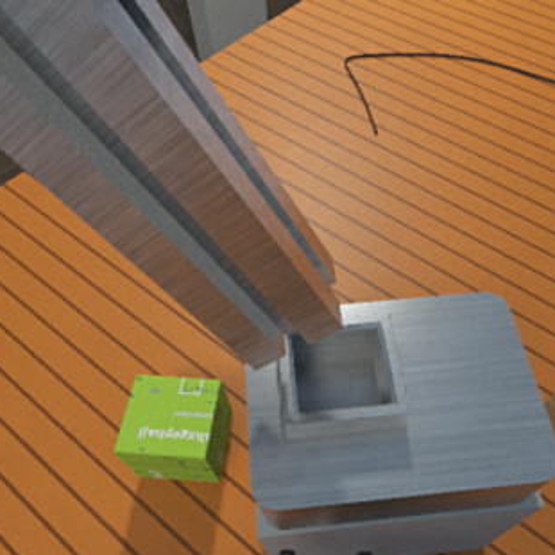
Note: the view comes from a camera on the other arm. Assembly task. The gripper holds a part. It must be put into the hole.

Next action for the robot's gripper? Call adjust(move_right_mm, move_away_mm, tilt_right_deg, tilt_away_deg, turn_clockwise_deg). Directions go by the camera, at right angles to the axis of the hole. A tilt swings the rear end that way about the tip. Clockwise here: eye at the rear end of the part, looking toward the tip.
adjust(13.9, -5.7, 30, -6, 1)
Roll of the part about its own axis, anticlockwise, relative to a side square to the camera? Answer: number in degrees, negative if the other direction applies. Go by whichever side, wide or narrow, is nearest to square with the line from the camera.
-25
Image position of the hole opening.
(339, 366)
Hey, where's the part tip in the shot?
(294, 313)
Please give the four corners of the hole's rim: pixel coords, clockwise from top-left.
(290, 333), (377, 325), (393, 401), (298, 410)
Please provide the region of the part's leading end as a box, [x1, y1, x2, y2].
[254, 258, 343, 370]
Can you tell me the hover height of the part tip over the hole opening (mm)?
20.5 mm
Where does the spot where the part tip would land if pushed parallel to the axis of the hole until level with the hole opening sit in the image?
(298, 353)
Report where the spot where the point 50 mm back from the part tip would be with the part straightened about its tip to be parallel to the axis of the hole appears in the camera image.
(279, 155)
